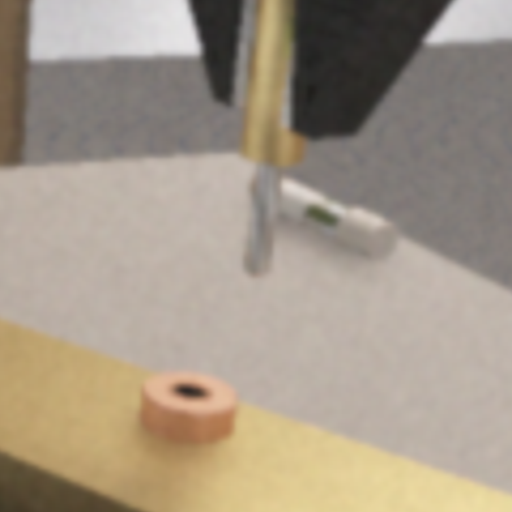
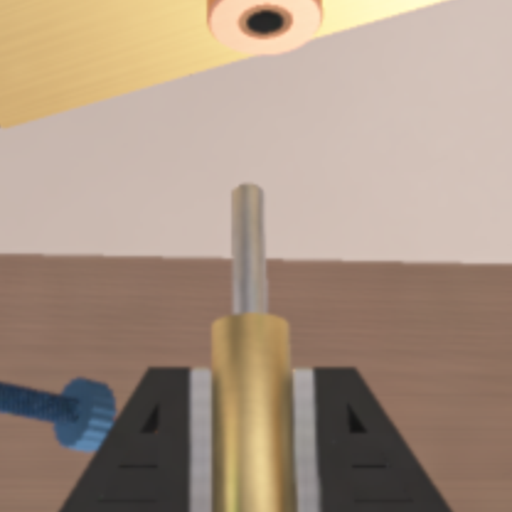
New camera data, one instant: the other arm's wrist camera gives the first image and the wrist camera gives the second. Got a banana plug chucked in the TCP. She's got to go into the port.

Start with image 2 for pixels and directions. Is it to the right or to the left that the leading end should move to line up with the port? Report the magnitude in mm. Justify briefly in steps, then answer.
Leading end at (247, 188), port at (265, 21)
Gap along the axis ≈ 19.2 mm
Pushed straight in, it lands at (243, 58)
Its miss has a component of 23.7 px to the left
Scale that way ≈ 7.9 px/mm
Offset = 23.7 / 7.9 = 3.0 mm
Final answer: right, 3.0 mm
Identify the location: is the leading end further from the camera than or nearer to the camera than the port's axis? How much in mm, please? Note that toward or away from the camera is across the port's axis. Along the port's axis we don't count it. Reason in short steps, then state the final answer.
Image 2: leading end at (247, 188), port at (265, 21)
Image 1: leading end at (255, 273), port at (189, 391)
Let g be the gap along the axis, d the offset away from image 2's camera, and s the offset to the right in image 2
s ≈ -3.0 mm
In image 2 it looks 19.7 mm out along the axis: 0.79 g + 0.61 d + 0.01 s = 19.7
In image 1 it looks 7.6 mm across the axis (right is positive): 0.77 d - 0.64 s = 7.6
Solving: g = 19.3 mm, d = 7.4 mm
Final answer: further, 7.4 mm
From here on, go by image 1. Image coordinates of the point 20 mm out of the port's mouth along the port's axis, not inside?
(203, 268)
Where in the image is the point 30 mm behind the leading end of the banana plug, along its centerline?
(282, 74)
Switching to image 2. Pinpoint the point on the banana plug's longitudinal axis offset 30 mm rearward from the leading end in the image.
(252, 430)
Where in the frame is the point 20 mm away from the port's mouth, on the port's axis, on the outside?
(271, 163)
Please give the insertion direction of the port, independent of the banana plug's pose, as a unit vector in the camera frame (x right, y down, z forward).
[-0.01, -0.91, 0.42]
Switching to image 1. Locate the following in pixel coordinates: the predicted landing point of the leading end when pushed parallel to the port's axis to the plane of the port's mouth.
(241, 391)
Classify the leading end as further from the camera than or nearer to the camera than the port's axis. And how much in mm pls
further, 2.6 mm
